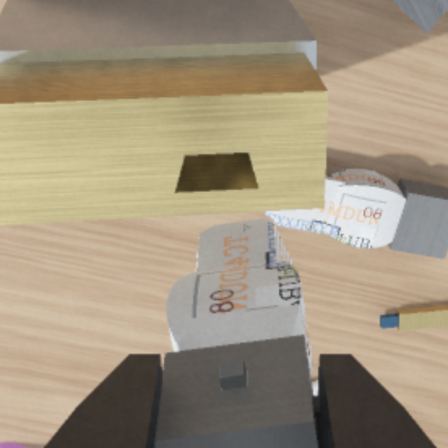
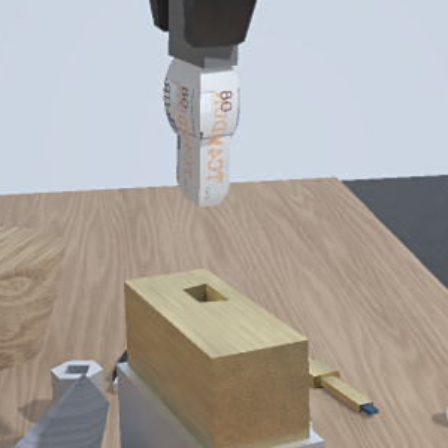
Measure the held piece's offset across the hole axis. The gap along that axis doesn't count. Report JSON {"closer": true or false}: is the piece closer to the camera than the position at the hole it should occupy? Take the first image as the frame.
{"closer": false}

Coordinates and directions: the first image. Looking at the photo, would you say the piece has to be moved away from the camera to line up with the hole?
No

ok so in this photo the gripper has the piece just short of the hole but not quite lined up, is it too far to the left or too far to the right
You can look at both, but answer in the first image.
too far to the right

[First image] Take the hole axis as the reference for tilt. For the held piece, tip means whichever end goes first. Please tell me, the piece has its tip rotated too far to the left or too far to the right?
Too far to the right.

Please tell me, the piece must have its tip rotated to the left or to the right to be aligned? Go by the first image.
To the left.

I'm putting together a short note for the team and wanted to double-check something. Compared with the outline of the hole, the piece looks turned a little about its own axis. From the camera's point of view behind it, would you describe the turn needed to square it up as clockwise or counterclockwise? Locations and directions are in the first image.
Clockwise

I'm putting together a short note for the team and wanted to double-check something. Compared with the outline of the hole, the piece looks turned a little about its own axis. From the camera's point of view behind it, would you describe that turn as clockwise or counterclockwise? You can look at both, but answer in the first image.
Counterclockwise
